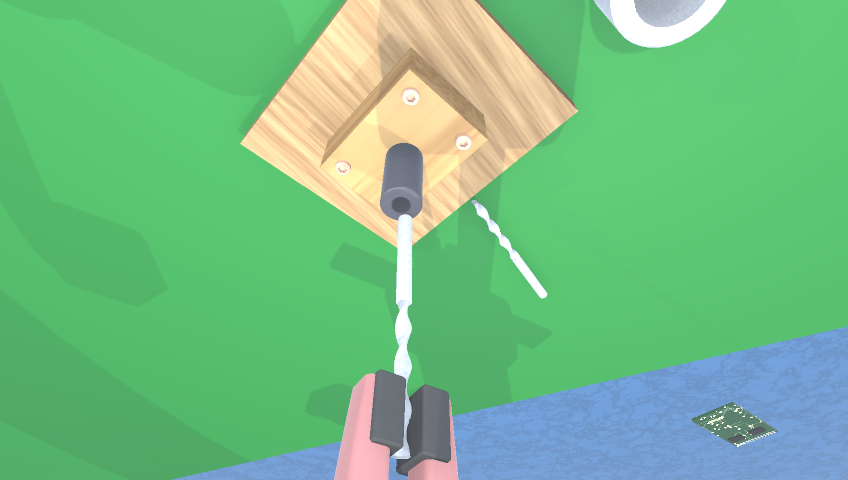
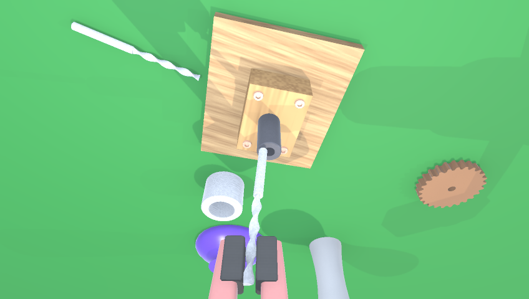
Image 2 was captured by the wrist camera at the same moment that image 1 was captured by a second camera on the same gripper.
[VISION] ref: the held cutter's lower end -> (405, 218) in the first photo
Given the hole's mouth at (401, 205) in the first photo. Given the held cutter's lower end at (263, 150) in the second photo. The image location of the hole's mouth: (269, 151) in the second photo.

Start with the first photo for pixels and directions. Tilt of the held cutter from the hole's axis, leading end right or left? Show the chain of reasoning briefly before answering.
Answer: Leading end at (405, 218)
50 mm back along its center line: (402, 376)
If it were straight, that would be at (396, 367)
The difference has a component of 6.7 px right
At about 4.64 px/mm, that's 6.7 / 4.64 = 1.4 mm
Its tail end leans asin(1.4 / 50) = 2° that way, so its leading end points left
Answer: Left

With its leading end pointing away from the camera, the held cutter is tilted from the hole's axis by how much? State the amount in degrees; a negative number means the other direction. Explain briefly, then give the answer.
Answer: If it were straight, the held cutter would be seen about 39° from end-on
It's seen about 44° from end-on
Its tail end leans 44 - 39 = 5° away from the camera, so its leading end points towards the camera
Answer: -5

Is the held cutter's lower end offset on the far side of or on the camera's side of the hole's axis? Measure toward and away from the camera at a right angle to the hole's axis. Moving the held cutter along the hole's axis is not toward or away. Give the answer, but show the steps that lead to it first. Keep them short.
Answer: The first photo: leading end at (405, 218), hole at (401, 205)
The second photo: leading end at (263, 150), hole at (269, 151)
Let g be the gap along the axis, d the offset away from the first photo's camera, and s the offset to the right in the first photo
s ≈ 1.5 mm
In the first photo it looks 3.8 mm out along the axis: 0.61 g + 0.79 d - 0.01 s = 3.8
In the second photo it looks -0.7 mm out along the axis: 0.67 g - 0.67 d + 0.31 s = -0.7
Solving: g = 1.7 mm, d = 3.5 mm
Answer: Far side

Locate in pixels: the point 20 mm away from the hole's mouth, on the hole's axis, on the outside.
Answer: (397, 252)

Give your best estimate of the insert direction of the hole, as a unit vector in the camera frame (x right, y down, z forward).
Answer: [0.01, -0.68, 0.74]

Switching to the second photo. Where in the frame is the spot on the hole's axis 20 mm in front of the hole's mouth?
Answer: (269, 182)

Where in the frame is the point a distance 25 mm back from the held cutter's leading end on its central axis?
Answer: (258, 187)

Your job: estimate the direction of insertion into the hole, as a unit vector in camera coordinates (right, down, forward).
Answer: [0.01, -0.68, 0.74]

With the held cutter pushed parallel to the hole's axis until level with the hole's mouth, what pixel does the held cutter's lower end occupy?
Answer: (263, 148)

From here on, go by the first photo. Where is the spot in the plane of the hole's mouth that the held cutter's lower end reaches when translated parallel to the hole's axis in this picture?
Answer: (405, 214)
